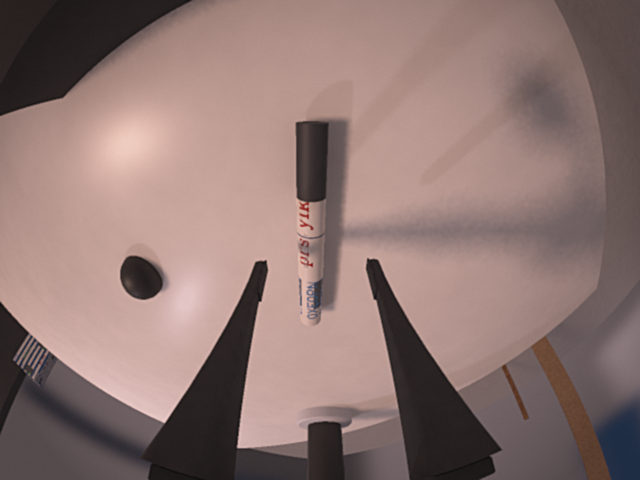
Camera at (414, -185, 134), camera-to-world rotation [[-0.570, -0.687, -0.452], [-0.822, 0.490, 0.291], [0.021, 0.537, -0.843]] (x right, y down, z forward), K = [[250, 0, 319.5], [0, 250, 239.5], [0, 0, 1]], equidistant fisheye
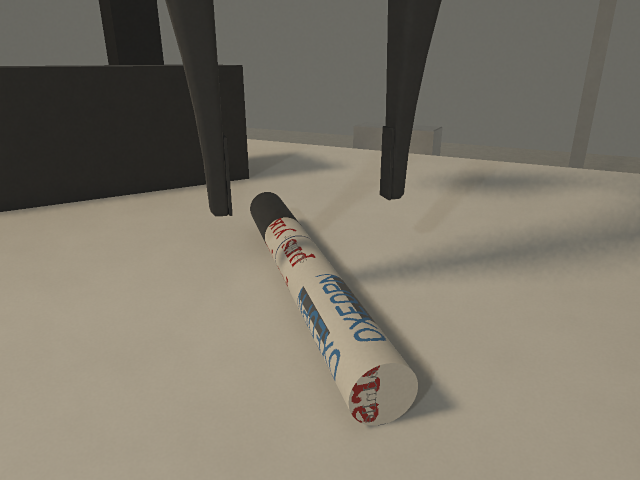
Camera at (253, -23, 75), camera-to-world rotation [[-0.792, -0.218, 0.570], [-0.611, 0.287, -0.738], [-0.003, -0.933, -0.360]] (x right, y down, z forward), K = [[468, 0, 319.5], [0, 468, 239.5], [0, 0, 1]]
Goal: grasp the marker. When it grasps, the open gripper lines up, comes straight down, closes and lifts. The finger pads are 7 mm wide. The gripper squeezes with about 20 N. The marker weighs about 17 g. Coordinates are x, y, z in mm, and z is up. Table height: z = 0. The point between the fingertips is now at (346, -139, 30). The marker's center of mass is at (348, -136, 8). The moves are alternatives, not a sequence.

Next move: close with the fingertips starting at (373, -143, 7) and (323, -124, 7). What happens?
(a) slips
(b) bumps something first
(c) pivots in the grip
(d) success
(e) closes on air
b

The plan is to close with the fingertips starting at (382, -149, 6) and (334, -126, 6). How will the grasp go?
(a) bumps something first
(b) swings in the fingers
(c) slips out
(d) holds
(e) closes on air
a

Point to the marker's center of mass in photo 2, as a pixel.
(302, 265)

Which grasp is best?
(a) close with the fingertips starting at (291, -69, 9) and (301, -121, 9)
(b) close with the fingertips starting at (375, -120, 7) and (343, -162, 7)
(b)

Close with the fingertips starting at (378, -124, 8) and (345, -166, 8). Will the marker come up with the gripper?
Yes.

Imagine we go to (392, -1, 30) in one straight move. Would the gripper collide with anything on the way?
No

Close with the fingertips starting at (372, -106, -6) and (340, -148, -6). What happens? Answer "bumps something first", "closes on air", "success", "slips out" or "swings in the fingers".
bumps something first

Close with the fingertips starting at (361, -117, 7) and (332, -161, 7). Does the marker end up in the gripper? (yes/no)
yes

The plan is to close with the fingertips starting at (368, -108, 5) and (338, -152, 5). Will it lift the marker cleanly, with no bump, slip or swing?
Yes.

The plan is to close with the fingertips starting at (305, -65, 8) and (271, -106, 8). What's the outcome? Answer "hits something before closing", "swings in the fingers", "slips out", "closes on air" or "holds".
closes on air

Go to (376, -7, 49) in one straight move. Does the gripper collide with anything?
No.

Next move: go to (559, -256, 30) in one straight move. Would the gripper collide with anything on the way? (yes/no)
yes
